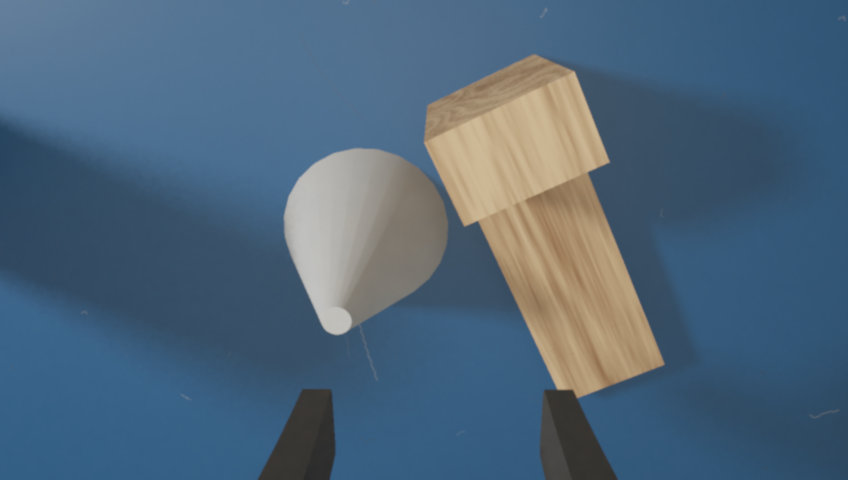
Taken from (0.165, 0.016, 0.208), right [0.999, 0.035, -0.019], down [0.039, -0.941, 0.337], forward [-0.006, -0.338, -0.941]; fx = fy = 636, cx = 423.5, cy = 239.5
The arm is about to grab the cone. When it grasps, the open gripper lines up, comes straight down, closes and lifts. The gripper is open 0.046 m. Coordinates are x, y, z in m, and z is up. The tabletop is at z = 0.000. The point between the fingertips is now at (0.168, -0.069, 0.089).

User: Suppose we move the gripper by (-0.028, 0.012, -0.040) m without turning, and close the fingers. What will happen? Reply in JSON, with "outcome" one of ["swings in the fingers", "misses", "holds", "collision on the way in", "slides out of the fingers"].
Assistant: {"outcome": "holds"}
